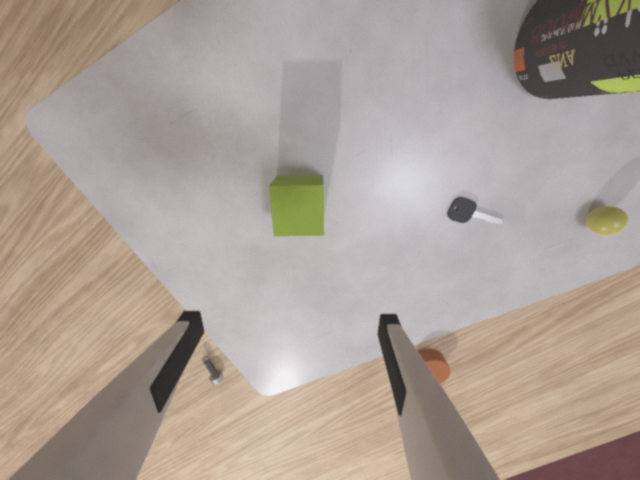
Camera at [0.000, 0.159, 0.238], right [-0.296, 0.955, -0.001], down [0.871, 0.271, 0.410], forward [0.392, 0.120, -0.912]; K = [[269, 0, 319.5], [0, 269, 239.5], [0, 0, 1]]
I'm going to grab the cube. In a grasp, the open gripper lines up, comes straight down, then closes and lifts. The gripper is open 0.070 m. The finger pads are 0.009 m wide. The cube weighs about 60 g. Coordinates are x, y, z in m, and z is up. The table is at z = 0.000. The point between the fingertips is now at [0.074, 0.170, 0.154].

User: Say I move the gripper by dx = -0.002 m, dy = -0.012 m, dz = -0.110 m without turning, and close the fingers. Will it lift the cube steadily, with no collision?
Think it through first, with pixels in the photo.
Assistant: Open fingertips: [244, 216] and [336, 218]
Their height above the table: 0.044 m
Way in: clear.
Between the pads: nothing. They close 0.003 m short of it.
Answer: No

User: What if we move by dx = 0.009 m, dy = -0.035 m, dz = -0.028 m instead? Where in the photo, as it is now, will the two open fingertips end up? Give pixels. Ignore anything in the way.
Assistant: [151, 279] and [294, 281]

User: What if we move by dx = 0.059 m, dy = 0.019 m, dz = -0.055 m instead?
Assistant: [252, 337] and [355, 339]

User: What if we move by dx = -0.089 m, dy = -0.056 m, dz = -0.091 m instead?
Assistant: [185, 63] and [312, 66]
